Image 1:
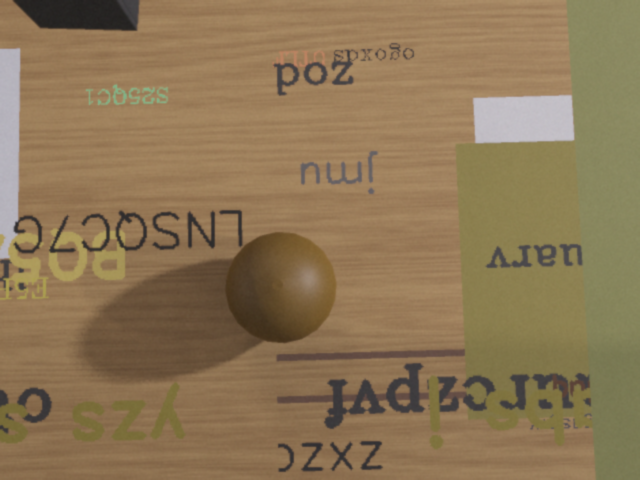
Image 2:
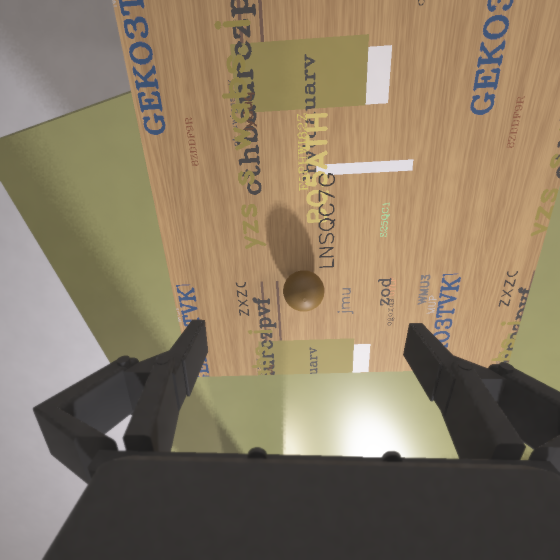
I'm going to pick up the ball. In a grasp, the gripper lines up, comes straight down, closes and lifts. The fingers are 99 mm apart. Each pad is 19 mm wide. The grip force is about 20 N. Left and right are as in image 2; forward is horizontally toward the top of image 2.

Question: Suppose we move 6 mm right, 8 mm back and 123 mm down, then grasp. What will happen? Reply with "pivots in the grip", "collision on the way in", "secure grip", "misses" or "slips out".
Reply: slips out

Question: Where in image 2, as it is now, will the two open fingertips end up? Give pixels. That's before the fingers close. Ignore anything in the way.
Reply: (249, 267) and (360, 269)

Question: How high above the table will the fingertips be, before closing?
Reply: 21 mm
